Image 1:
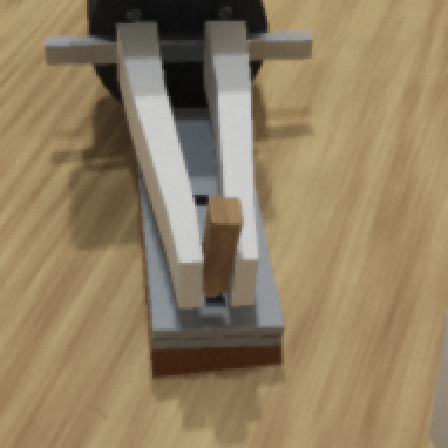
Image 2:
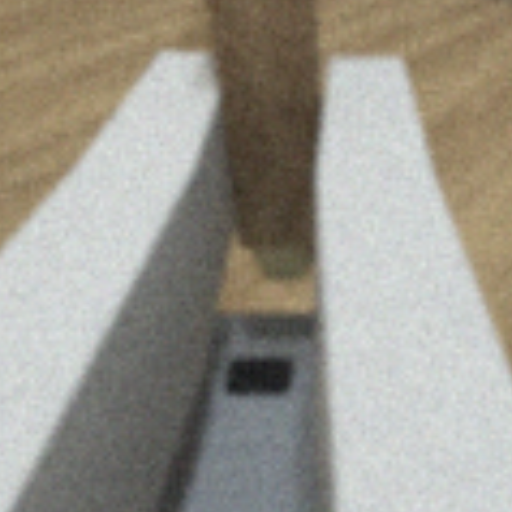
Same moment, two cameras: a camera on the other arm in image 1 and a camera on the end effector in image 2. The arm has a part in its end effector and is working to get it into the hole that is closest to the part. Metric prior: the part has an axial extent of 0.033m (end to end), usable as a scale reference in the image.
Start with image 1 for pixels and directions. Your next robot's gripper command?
Tilt the part's back end 3° left, pivoting on its tip. Move the part 0.0018 m right and 0.0050 m away from the camera. Then slide it straight in.
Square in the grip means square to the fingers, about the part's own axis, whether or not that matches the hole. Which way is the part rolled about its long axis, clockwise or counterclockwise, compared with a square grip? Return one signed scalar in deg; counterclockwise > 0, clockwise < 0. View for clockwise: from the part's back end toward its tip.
0
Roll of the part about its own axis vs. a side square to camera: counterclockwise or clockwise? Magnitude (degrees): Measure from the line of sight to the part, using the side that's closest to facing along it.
Can't tell exactly from this view: probably between 4° counterclockwise and 47° counterclockwise. I'd look again from closer, or from another side.
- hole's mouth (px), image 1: (214, 300)
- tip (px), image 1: (209, 292)
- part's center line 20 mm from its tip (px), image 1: (219, 245)
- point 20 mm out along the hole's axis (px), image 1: (220, 253)
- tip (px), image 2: (289, 272)
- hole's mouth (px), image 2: (259, 376)
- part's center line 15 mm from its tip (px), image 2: (275, 121)
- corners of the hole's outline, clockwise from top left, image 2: (229, 357), (296, 357), (291, 396), (221, 395)
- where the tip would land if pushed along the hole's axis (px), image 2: (292, 349)
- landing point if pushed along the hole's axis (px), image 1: (207, 311)
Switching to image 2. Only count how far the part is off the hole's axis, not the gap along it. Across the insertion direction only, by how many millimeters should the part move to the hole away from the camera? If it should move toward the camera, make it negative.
-4.2 mm
